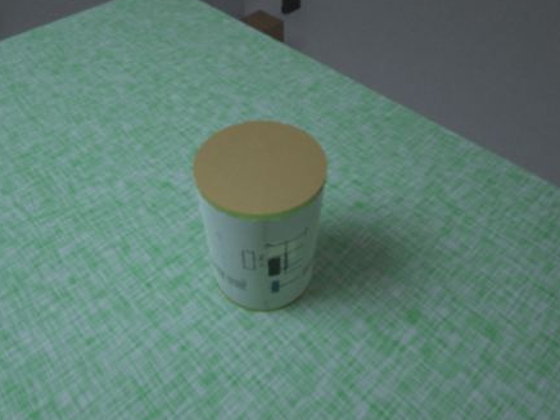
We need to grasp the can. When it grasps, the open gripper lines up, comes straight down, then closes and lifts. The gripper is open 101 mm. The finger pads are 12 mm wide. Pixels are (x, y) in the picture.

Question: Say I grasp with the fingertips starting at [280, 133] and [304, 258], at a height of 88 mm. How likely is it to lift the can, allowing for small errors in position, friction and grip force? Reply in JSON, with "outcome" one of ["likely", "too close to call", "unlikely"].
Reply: {"outcome": "too close to call"}
